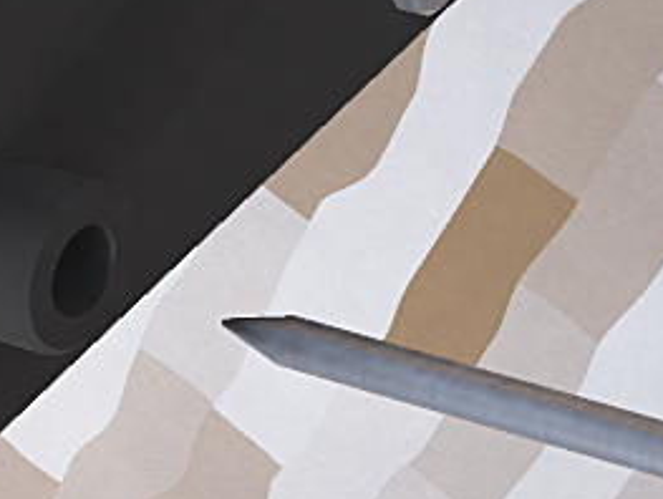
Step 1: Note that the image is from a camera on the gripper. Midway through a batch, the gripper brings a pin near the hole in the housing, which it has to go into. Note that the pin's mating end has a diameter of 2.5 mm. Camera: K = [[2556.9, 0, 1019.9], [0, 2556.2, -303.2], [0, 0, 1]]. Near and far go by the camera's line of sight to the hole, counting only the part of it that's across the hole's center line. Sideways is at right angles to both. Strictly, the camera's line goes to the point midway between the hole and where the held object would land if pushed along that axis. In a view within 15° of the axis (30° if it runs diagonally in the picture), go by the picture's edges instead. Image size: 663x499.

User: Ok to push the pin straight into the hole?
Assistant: Yes. It's lined up and straight, so slide it straight in.
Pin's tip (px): (223, 322)
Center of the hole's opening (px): (84, 270)
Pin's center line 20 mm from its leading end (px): (573, 423)
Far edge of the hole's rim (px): (111, 277)
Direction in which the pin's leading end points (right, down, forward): [-0.93, -0.16, 0.32]
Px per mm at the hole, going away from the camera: 11.6
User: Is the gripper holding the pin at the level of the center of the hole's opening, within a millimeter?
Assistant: No
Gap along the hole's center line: 9 mm
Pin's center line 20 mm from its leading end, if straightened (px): (573, 421)
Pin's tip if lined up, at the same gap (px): (229, 311)
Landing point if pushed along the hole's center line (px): (78, 280)
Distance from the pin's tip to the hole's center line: 1 mm
